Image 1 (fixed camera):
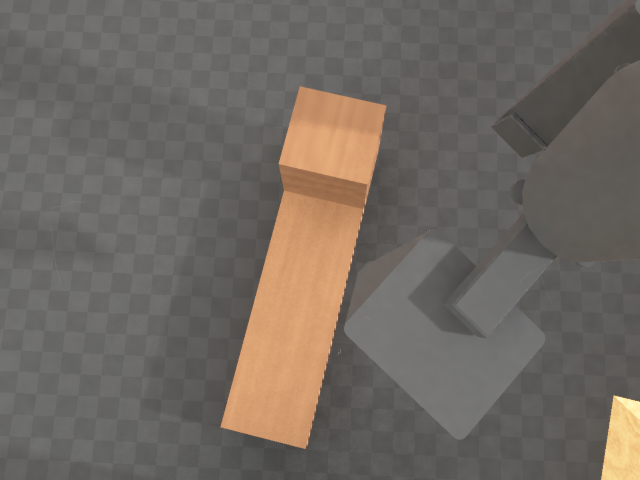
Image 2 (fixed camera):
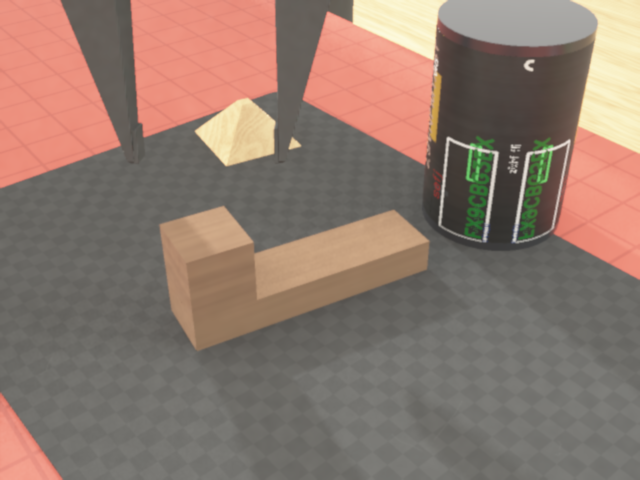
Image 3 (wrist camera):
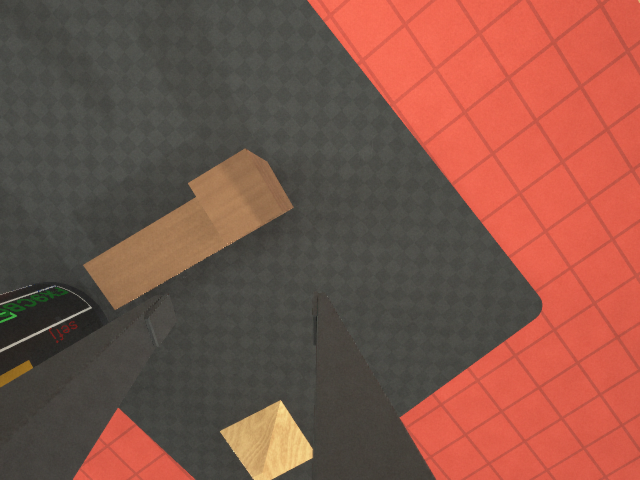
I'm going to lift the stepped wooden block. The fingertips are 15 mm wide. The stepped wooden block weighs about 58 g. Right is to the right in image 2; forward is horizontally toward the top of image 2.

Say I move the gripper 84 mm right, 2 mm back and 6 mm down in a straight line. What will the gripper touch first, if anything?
The can
